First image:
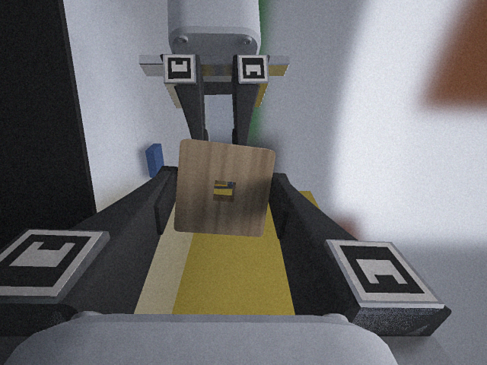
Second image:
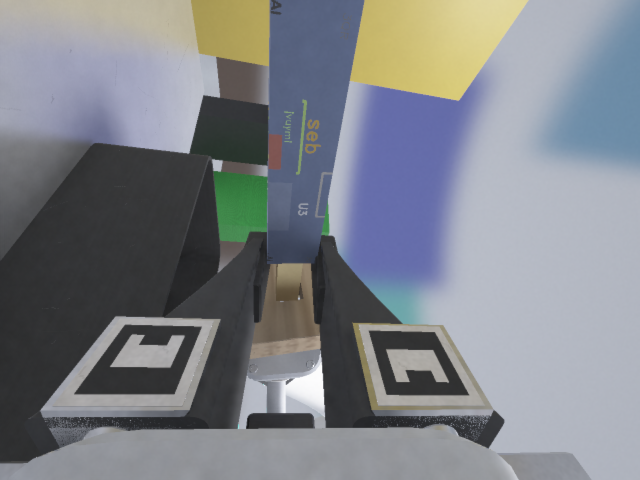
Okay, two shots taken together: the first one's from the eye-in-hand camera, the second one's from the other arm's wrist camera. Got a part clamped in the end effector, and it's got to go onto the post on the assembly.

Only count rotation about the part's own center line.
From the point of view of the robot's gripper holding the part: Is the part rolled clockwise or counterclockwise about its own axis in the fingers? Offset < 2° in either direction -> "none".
Clockwise
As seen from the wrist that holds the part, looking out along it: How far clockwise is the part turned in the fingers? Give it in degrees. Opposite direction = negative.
3
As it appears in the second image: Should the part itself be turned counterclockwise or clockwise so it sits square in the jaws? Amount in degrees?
Clockwise, 3°
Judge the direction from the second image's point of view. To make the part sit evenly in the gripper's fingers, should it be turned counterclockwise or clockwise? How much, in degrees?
Clockwise, 3°
